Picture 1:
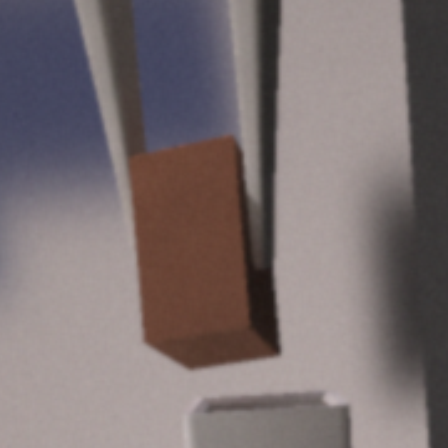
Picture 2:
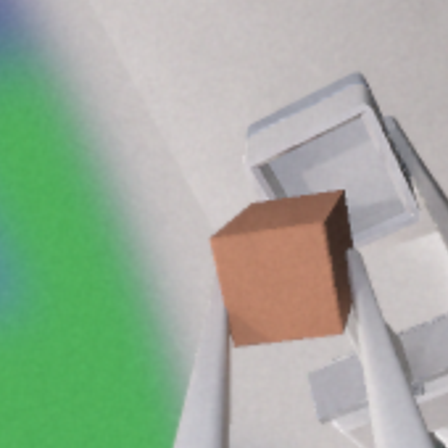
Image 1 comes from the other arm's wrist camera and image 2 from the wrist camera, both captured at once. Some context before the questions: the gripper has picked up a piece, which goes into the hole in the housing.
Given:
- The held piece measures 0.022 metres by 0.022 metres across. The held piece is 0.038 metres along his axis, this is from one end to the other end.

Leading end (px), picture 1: (216, 350)
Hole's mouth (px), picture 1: (266, 401)
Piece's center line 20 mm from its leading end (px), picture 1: (208, 256)
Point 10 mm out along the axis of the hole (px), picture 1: (262, 353)
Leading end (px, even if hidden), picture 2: (306, 242)
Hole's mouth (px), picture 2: (334, 192)
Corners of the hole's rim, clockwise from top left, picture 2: (258, 170), (361, 119), (406, 214), (310, 257)
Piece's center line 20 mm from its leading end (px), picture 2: (292, 263)
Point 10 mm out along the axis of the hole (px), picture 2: (336, 212)
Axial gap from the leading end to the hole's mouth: 0.011 m
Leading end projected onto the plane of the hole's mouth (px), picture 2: (305, 219)
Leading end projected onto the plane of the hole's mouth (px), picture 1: (221, 405)
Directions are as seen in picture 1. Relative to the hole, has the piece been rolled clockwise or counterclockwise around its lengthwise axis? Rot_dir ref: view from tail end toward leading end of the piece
Clockwise
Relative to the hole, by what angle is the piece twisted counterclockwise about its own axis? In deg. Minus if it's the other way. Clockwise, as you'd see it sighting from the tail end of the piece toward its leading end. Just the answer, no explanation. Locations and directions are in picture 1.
-16
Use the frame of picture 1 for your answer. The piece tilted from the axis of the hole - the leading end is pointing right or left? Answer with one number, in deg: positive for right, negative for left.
0
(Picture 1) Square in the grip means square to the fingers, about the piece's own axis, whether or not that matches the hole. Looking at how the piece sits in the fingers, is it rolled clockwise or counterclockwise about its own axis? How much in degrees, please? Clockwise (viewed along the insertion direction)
7° counterclockwise
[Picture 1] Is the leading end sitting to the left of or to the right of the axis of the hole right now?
Left
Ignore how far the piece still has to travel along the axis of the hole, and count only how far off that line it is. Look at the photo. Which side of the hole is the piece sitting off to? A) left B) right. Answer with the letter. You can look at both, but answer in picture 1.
A
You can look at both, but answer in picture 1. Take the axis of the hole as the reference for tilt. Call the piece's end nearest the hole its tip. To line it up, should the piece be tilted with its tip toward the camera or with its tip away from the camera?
Tilt it 19° with its tip away from the camera.
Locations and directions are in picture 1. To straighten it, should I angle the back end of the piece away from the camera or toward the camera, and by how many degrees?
Toward the camera, 19 degrees
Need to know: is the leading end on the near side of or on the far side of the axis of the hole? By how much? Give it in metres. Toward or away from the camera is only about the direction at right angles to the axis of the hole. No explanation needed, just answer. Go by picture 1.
0.003 m to the near side
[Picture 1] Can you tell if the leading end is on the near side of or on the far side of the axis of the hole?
Near side
